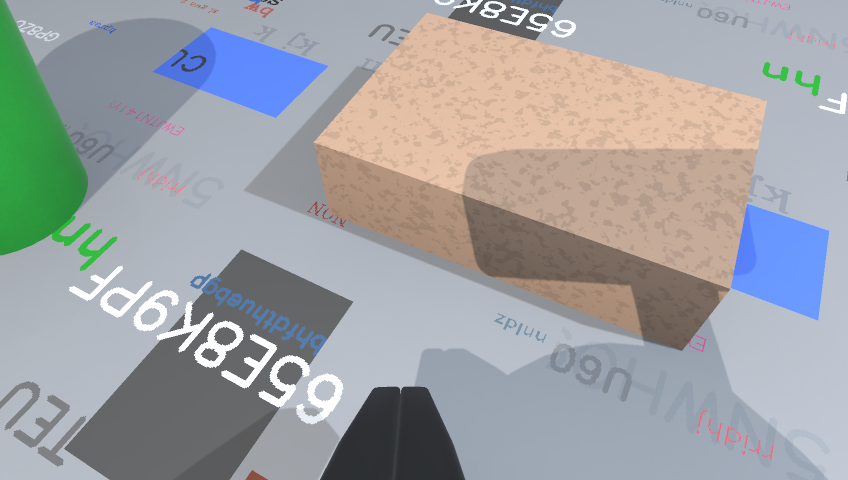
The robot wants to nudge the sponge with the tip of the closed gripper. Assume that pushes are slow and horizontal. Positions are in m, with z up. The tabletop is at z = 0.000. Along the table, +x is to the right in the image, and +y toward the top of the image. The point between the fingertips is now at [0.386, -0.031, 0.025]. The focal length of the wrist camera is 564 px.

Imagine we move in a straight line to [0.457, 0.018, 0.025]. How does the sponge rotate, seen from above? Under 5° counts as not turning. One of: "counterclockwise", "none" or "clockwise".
counterclockwise

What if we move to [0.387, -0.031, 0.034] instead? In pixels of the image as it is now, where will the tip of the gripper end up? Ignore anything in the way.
[405, 382]

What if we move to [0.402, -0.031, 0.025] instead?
[482, 402]
